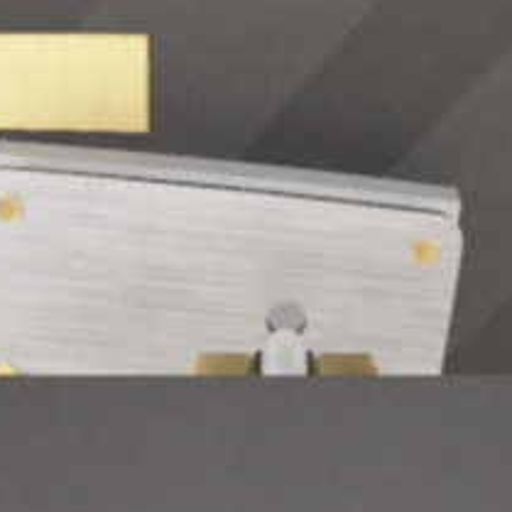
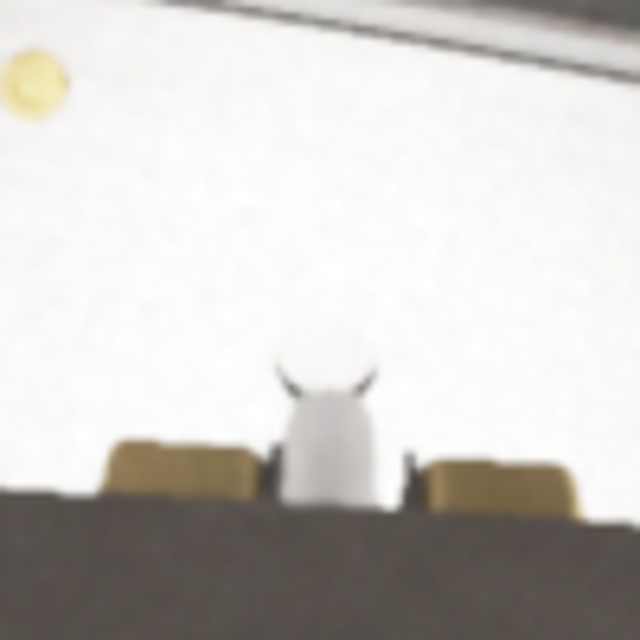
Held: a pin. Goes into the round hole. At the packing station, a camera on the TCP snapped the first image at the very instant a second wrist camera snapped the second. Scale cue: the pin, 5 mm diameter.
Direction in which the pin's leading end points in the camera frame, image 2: [-0.01, -0.34, 0.94]
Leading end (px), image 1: (285, 346)
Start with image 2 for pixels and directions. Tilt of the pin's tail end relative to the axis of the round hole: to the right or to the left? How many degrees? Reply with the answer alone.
0 deg
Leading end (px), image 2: (329, 430)
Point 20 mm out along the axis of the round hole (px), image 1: (286, 370)
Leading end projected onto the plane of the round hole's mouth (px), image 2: (330, 363)
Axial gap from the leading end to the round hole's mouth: 11 mm
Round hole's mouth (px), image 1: (286, 321)
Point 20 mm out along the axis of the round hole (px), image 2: (326, 493)
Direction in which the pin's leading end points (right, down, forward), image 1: [0.01, -0.35, 0.94]
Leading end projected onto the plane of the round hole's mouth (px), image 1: (285, 321)
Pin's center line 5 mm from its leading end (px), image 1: (285, 360)
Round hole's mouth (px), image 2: (327, 363)
